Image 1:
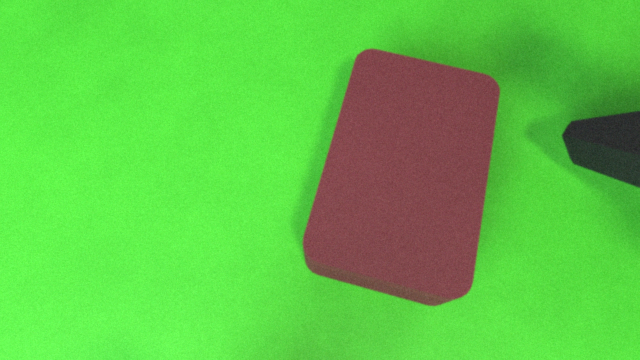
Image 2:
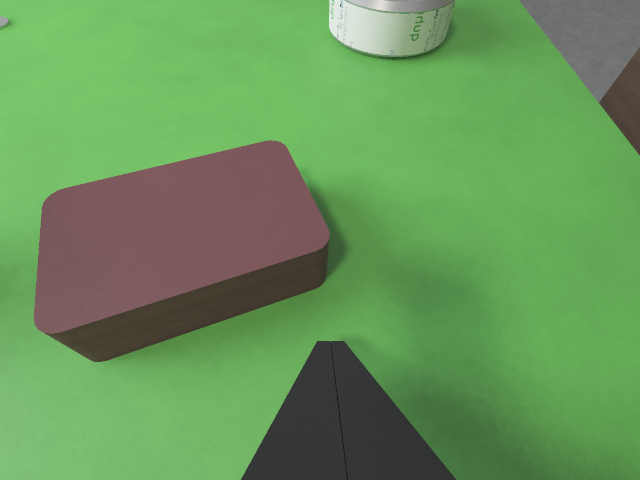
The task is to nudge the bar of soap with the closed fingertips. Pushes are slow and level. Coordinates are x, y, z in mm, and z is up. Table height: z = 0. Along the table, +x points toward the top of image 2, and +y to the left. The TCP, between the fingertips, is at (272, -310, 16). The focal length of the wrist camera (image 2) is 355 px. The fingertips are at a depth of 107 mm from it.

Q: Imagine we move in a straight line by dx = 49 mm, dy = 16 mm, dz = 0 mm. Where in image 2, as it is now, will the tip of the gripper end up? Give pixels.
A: (286, 232)

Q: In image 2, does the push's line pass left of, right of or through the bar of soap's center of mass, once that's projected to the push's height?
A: Right of it

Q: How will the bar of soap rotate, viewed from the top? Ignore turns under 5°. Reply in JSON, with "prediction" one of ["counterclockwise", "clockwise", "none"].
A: {"prediction": "counterclockwise"}

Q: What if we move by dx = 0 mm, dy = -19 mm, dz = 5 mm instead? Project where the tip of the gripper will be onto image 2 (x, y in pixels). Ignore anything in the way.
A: (395, 360)

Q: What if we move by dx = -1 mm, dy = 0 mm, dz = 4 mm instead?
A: (330, 363)
